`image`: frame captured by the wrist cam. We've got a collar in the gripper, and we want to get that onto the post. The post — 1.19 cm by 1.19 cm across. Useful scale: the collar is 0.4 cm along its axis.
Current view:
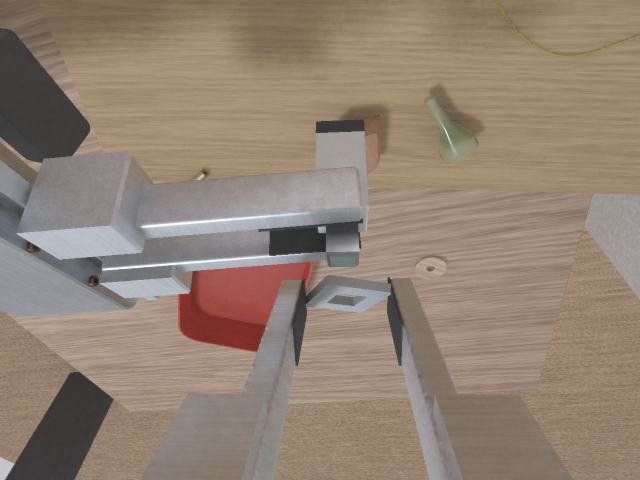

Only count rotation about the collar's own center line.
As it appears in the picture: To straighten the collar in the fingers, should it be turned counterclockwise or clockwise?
counterclockwise

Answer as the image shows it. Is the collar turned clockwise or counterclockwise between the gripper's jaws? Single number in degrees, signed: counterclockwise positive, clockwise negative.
-25
